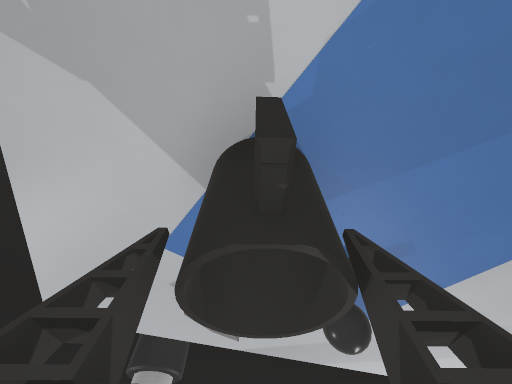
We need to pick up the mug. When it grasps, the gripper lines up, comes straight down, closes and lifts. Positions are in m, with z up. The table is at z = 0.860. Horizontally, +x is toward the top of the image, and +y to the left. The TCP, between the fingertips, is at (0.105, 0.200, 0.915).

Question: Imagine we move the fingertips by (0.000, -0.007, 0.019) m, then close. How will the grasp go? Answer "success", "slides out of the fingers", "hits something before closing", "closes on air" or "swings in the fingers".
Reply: success
